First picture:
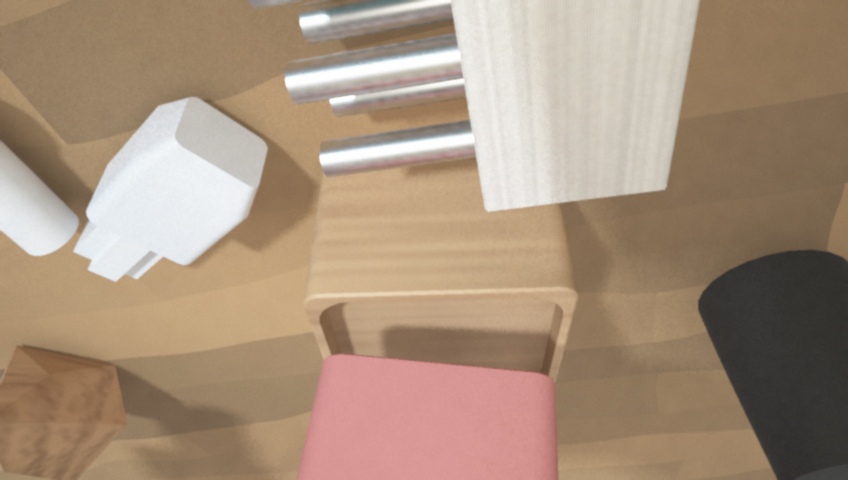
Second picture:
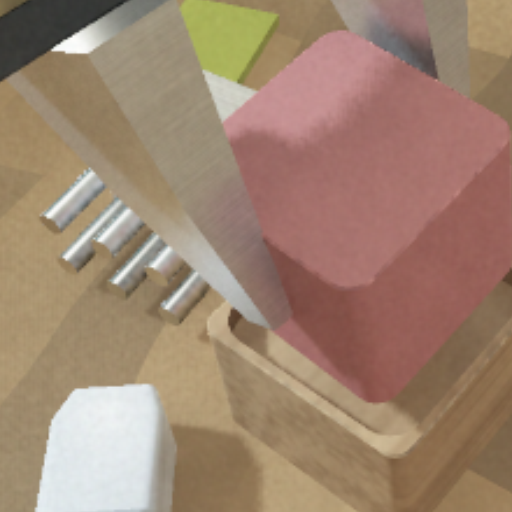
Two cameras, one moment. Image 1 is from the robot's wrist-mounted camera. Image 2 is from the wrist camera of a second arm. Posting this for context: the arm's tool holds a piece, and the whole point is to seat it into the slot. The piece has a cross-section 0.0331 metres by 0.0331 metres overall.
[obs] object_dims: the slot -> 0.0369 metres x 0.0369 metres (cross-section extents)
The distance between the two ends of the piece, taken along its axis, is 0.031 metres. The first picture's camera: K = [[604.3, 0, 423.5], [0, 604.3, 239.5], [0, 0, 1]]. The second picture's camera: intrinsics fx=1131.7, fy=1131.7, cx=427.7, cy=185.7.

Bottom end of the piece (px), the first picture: (436, 409)
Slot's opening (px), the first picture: (442, 359)
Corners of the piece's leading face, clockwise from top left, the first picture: (320, 349), (559, 372), (527, 455), (344, 436)
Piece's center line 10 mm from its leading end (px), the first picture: (430, 473)
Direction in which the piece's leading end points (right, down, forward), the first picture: [0.10, -0.78, 0.62]
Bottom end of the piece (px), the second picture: (370, 274)
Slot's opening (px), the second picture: (378, 303)
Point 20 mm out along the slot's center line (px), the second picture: (372, 222)
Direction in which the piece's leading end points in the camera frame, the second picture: [0.07, 0.60, 0.80]
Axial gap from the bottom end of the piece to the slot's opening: 9 mm
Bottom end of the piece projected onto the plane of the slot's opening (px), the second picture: (373, 307)
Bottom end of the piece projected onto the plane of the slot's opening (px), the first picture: (435, 359)
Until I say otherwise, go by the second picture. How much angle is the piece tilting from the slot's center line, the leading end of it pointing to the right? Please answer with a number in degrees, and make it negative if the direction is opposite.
4
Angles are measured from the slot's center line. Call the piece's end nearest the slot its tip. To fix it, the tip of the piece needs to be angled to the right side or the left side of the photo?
It needs to be angled to the left side.
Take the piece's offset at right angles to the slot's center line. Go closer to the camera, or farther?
Farther.
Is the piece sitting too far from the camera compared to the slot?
No
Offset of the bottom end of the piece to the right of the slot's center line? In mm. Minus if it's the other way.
-1
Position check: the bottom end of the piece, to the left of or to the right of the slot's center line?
Left
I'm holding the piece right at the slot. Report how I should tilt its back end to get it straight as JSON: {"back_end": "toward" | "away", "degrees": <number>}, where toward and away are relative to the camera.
{"back_end": "away", "degrees": 5}
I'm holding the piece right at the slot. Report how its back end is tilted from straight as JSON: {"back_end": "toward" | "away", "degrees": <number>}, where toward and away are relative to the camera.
{"back_end": "toward", "degrees": 5}
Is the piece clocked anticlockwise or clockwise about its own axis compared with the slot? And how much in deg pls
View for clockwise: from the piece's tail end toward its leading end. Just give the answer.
Clockwise, 3°
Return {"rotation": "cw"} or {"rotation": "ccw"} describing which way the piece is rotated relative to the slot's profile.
{"rotation": "cw"}
